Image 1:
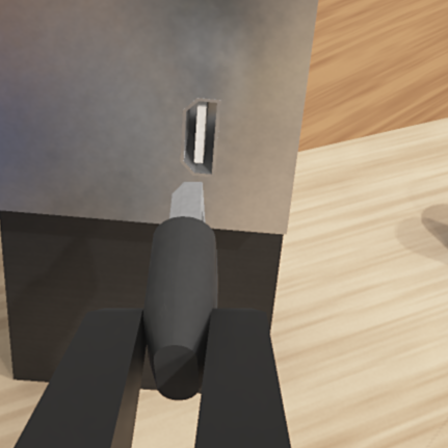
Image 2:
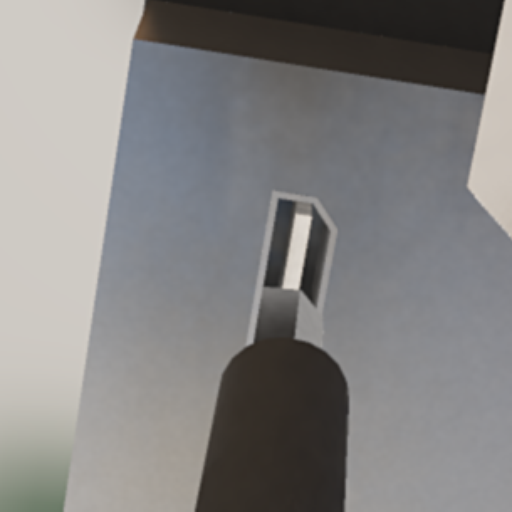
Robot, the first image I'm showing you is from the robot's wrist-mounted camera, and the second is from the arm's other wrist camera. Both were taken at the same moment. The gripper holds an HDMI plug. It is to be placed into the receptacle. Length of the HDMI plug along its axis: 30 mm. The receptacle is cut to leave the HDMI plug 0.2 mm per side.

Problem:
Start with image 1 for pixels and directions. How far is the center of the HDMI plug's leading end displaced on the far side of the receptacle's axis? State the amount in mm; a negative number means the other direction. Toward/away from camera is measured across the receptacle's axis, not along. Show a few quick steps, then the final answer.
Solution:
Image 1: leading end at (189, 218), receptacle at (199, 138)
Image 2: leading end at (289, 375), receptacle at (292, 279)
Let g be the gap along the axis, d the offset away from image 1's camera, and s the offset to the right in image 1
s ≈ 0.3 mm
In image 1 it looks 12.1 mm out along the axis: 0.57 g + 0.82 d = 12.1
In image 2 it looks 6.8 mm out along the axis: 0.45 g - 0.88 d - 0.17 s = 6.8
Solving: g = 18.7 mm, d = 1.8 mm
So: 1.8
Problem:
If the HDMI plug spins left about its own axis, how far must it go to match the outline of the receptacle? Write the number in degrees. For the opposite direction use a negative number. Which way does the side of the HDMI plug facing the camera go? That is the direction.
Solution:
-6
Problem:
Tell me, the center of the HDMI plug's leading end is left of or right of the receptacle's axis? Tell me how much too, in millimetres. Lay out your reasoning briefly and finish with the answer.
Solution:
Leading end at (189, 218), receptacle at (199, 138)
Gap along the axis ≈ 18.7 mm
Pushed straight in, it lands at (200, 146)
Its miss has a component of 2.0 px right
Scale that way ≈ 6.09 px/mm
Offset = 2.0 / 6.09 = 0.3 mm
So: Right, 0.3 mm
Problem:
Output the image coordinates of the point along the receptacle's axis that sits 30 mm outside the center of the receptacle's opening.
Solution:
(181, 259)
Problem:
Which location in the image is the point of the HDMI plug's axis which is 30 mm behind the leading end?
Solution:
(176, 372)
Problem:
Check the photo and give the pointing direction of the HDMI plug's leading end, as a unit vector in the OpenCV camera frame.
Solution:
[-0.04, -0.57, 0.82]
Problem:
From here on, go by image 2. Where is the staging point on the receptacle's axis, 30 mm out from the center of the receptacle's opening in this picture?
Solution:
(284, 489)
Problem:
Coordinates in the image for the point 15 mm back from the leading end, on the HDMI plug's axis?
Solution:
(275, 498)
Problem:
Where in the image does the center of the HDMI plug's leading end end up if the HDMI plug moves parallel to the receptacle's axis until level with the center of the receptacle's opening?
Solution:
(293, 260)
